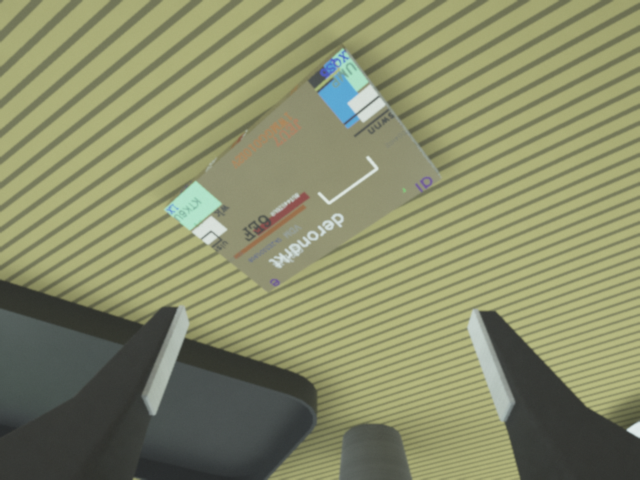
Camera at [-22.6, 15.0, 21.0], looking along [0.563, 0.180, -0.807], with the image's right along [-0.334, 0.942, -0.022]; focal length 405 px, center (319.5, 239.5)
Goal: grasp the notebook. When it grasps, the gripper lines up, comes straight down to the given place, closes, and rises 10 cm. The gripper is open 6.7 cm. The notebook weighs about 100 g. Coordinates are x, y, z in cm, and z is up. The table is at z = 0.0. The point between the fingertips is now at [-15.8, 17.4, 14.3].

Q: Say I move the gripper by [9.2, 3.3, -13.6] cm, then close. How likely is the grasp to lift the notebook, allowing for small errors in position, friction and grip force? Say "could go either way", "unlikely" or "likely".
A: unlikely

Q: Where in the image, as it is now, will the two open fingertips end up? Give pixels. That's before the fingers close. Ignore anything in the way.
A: [275, 265] and [378, 266]

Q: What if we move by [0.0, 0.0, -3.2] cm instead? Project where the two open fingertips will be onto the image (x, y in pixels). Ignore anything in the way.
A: [217, 235] and [440, 238]

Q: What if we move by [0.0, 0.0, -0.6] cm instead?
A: [193, 297] and [463, 300]

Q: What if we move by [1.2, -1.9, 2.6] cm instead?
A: [41, 426] and [384, 433]

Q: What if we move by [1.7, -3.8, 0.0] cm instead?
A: [20, 321] and [292, 325]
